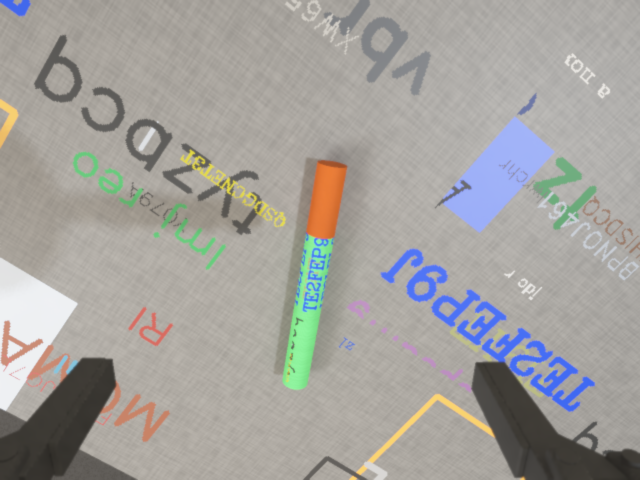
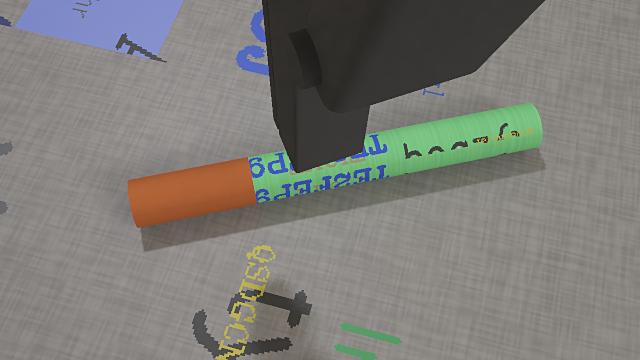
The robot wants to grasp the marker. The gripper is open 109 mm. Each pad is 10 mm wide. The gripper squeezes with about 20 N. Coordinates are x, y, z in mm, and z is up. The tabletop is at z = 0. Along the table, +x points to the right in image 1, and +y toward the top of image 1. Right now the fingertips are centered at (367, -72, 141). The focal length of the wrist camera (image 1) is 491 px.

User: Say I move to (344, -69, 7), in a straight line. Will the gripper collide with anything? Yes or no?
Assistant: No

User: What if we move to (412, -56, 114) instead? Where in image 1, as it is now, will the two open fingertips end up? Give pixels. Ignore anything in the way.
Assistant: (268, 284) and (581, 288)

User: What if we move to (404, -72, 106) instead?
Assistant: (248, 314) and (540, 318)
